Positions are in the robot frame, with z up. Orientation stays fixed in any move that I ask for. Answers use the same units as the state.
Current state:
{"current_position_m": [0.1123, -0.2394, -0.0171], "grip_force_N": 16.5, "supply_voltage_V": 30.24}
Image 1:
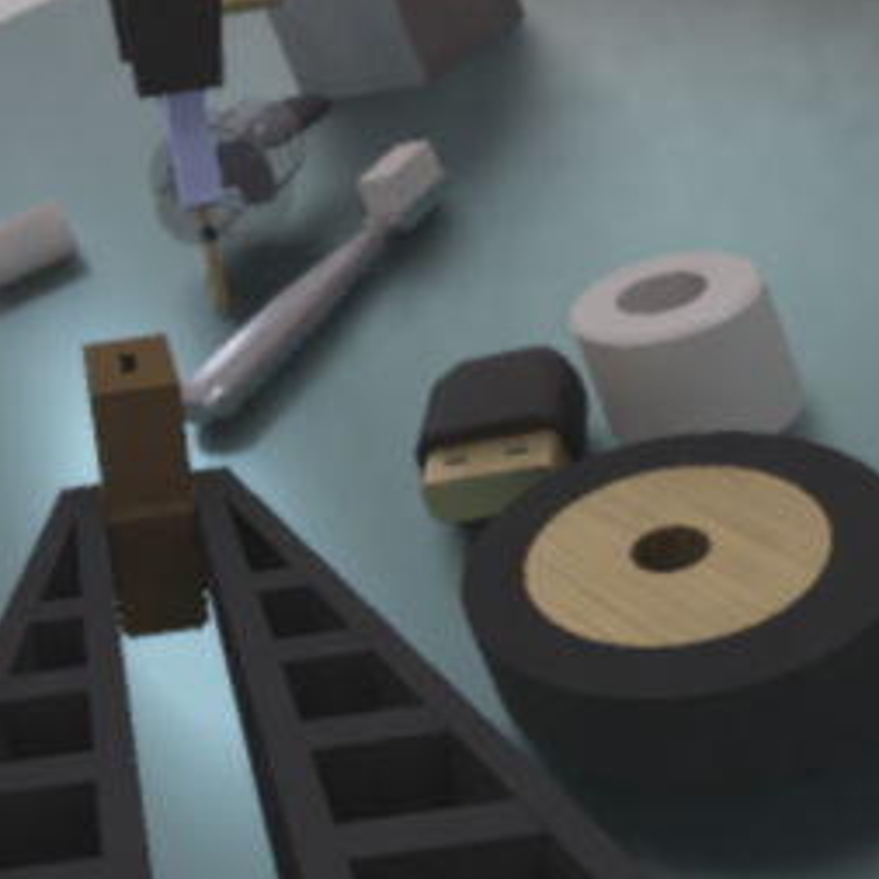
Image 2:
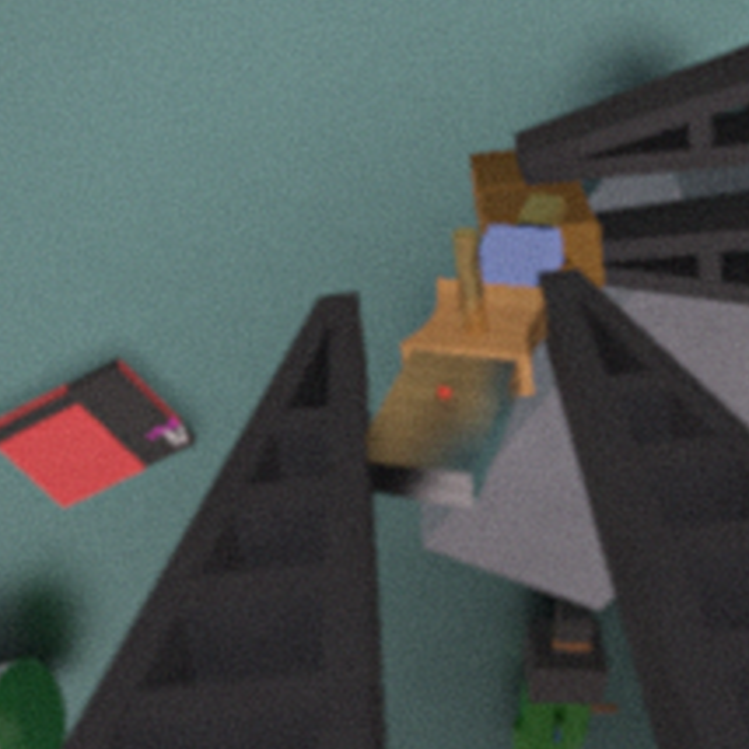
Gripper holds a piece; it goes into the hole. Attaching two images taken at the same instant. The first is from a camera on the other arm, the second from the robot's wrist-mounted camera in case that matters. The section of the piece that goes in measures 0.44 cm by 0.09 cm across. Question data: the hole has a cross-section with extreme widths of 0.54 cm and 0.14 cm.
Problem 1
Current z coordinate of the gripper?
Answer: -0.0171 m
